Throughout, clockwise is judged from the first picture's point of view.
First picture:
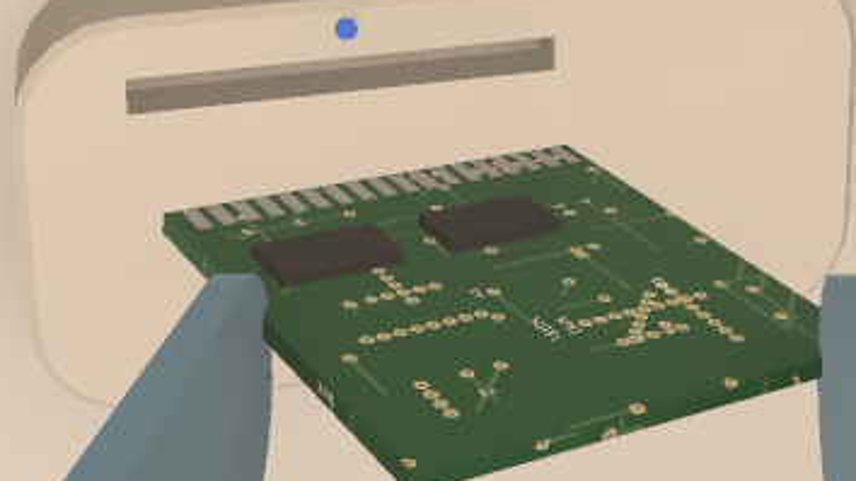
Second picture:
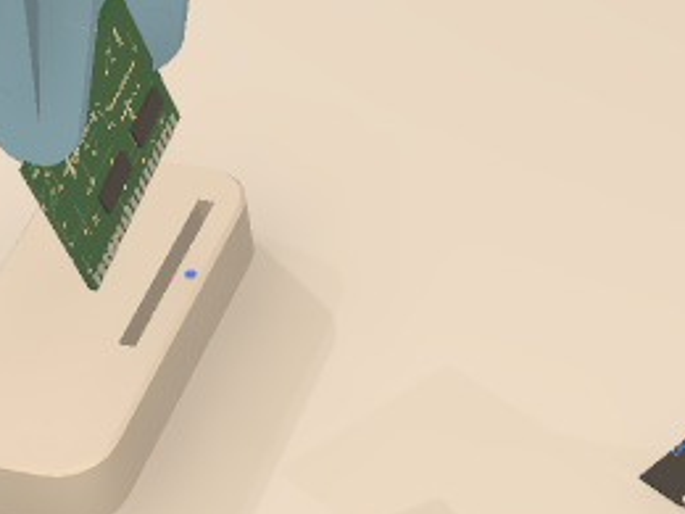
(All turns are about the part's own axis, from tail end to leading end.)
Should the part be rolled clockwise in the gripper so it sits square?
No
